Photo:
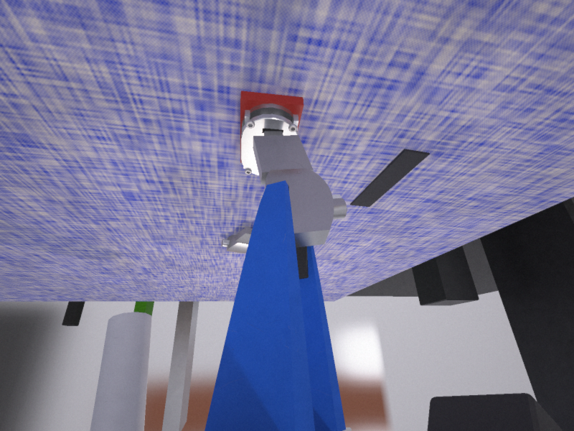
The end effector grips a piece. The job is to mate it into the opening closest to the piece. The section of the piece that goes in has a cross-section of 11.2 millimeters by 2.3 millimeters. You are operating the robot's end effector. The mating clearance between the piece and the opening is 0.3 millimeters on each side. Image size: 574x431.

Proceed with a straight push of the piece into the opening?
Not yet. Swing the piece's back end 10.0 deg left and 10.5 deg to the far side, pivoting on its leading end. Then push it straight in.
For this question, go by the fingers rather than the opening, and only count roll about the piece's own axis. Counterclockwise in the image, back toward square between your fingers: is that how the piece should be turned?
Yes
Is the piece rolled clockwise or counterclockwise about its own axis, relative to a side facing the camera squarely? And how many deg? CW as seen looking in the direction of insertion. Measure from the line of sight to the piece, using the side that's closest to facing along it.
20.7 deg clockwise
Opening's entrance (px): (272, 131)
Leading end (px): (272, 132)
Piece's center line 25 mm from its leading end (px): (281, 158)
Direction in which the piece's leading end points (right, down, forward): [-0.22, -0.75, 0.63]
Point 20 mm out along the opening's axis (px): (273, 156)
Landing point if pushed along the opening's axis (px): (272, 131)
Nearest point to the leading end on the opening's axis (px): (272, 132)
